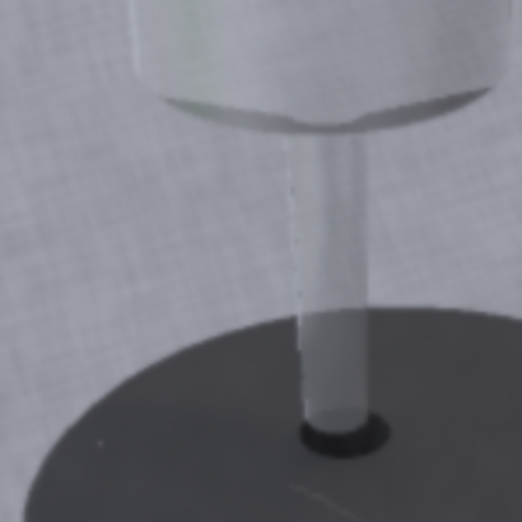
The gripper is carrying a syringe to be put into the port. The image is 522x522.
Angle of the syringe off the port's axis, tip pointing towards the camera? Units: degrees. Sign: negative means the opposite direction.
-1
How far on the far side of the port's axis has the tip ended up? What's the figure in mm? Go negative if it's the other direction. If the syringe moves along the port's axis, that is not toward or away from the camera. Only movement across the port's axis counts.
-0.7
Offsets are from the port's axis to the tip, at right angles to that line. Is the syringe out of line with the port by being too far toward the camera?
Yes
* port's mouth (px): [344, 432]
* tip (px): [336, 415]
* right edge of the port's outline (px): [390, 431]
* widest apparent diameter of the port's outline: 92 px
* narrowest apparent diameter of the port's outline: 51 px
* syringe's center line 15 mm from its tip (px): [328, 168]
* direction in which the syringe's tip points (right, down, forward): [0.01, 0.81, 0.58]
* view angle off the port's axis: 56°
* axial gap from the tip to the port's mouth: 1.7 mm
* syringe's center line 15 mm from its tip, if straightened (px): [328, 166]
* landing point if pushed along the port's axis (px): [337, 440]
